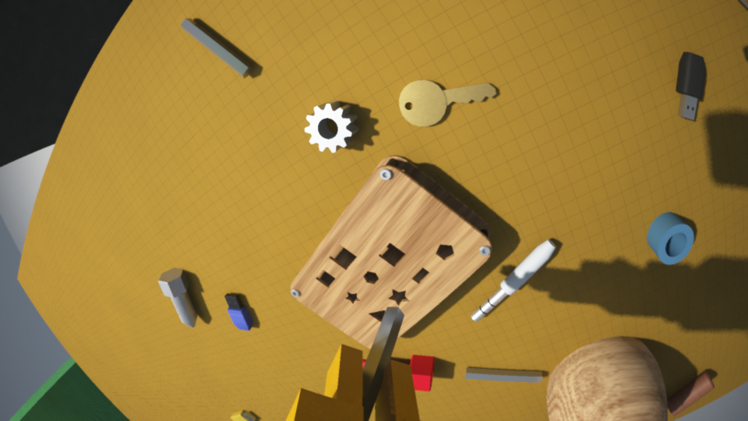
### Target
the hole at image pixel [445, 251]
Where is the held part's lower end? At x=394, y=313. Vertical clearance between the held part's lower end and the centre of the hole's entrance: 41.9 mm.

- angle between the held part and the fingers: 22 degrees
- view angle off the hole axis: 31 degrees
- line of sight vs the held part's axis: 47 degrees
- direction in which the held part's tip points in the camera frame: [0.28, -0.46, 0.84]
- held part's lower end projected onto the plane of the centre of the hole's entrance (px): x=409, y=261
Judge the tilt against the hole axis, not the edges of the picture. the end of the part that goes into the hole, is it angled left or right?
right
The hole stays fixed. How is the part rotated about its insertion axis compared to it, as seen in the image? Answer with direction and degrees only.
counterclockwise 12 degrees
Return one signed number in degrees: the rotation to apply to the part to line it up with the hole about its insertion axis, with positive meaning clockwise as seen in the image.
12
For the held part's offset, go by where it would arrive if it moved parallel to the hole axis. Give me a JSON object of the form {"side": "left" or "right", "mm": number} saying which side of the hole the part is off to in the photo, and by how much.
{"side": "left", "mm": 17.4}
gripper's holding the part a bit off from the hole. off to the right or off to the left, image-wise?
to the left
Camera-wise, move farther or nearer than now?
Nearer
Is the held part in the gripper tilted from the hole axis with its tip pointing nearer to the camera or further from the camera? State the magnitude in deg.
4 degrees nearer
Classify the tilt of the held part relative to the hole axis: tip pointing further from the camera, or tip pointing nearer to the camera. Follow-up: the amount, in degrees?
4 degrees nearer
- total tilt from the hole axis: 5 degrees
